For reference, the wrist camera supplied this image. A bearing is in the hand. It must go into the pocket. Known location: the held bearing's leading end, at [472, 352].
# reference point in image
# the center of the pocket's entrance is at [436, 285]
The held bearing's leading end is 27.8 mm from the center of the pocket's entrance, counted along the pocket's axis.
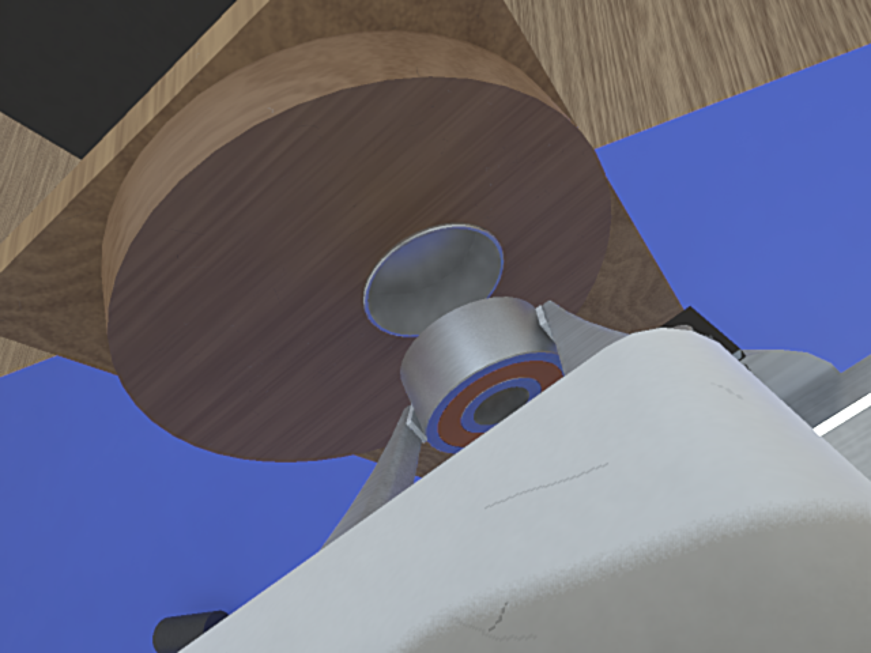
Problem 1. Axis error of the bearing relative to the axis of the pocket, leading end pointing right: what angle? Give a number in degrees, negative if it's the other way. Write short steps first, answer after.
Leading end at [472, 352]
10 mm back along its center line: [487, 379]
If it were straight, that would be at [487, 379]
The difference has a component of 0.2 px left
At about 3.69 px/mm, that's 0.2 / 3.69 = 0.1 mm
Its tail end leans asin(0.1 / 10) = 1° that way, so its leading end points right
Answer: 1
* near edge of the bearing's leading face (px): [450, 311]
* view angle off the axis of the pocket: 50°
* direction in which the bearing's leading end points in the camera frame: [-0.38, -0.72, 0.58]
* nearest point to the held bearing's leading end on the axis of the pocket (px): [472, 352]
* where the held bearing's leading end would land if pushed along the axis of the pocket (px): [435, 285]
